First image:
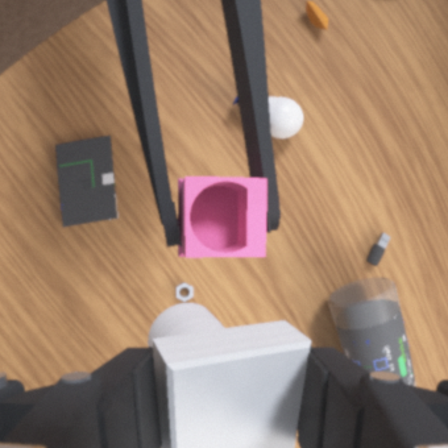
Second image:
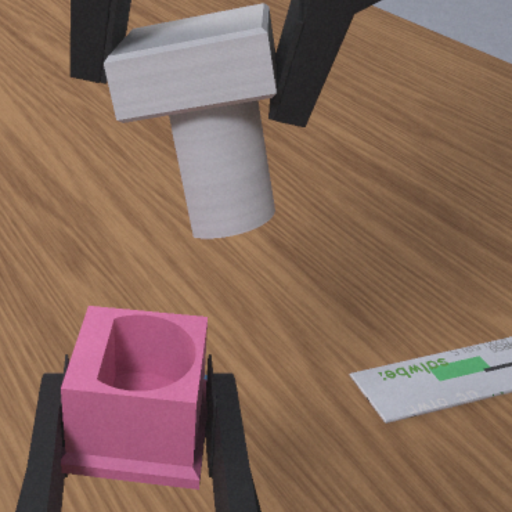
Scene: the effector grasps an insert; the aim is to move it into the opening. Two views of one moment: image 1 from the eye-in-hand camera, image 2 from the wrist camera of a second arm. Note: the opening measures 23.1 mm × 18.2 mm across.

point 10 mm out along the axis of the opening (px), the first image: (231, 216)
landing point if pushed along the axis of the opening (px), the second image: (222, 255)
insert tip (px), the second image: (225, 217)
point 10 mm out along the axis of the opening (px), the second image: (138, 311)
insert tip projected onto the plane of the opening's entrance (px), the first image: (182, 328)
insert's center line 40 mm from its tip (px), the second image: (193, 42)
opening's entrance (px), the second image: (138, 350)
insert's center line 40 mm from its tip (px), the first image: (236, 411)
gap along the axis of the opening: 10.7 mm
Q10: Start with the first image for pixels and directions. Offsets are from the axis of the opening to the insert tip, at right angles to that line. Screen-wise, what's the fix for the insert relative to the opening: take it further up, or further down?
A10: Take it further up on the screen.
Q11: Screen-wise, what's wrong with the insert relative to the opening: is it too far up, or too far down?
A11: It's too far down on the screen.
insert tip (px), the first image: (184, 338)
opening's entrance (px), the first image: (226, 216)
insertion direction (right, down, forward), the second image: [0.00, 0.83, 0.56]
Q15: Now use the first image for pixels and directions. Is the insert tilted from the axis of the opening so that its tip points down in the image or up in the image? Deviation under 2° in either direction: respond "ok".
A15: up
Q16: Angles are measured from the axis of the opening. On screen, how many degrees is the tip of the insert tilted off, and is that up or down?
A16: 8°, up
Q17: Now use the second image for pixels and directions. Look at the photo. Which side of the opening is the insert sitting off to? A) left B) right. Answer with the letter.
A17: B
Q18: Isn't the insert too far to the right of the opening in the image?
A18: Yes
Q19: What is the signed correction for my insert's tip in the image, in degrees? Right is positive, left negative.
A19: -13°
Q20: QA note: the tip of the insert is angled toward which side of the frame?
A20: Right
